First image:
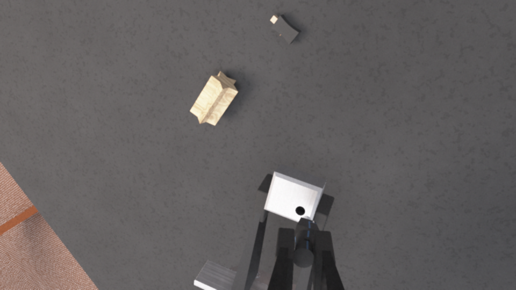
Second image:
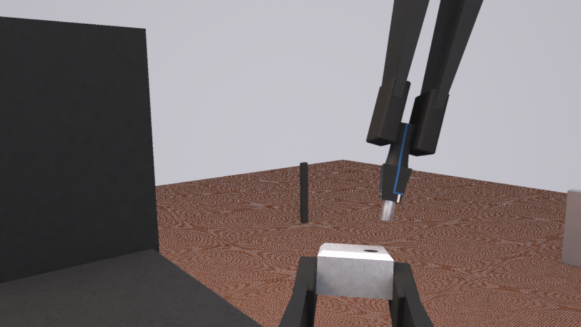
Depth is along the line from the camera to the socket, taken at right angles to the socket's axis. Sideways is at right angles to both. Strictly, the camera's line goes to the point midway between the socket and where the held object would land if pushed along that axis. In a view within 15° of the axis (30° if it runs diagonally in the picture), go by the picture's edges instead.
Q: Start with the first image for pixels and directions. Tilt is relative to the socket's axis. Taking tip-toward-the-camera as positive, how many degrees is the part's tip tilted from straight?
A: -4.8 degrees
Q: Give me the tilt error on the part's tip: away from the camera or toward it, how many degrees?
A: Away from the camera, 4.8°
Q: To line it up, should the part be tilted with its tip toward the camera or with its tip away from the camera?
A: Tilt it 4.8° with its tip toward the camera.
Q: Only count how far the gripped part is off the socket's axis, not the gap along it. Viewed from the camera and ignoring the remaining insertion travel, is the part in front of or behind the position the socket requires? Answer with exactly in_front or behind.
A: in_front
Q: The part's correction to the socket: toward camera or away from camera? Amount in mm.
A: Away from camera, 3.2 mm.
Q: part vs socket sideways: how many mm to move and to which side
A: 5.0 mm, left
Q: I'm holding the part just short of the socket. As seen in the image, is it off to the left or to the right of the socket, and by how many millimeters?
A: To the right, 5.0 mm
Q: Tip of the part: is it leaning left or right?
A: Left.
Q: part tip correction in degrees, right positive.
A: 8.4
